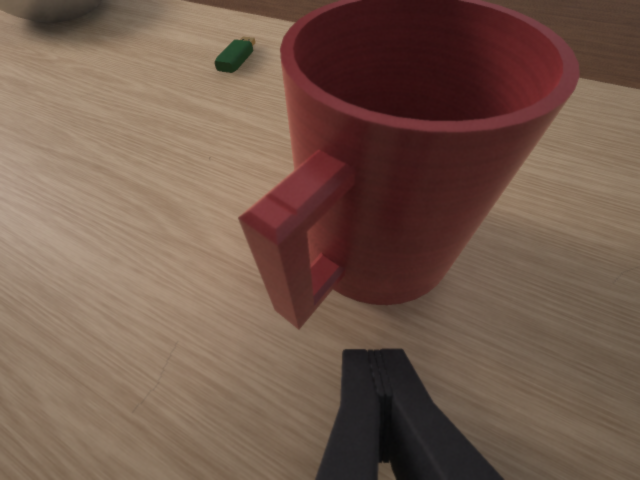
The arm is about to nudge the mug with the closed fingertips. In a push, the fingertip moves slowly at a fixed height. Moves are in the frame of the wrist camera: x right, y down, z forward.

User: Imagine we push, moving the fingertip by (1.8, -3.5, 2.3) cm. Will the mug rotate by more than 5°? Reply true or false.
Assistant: true

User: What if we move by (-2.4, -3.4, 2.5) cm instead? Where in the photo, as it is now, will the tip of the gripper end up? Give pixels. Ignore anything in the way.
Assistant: (307, 272)
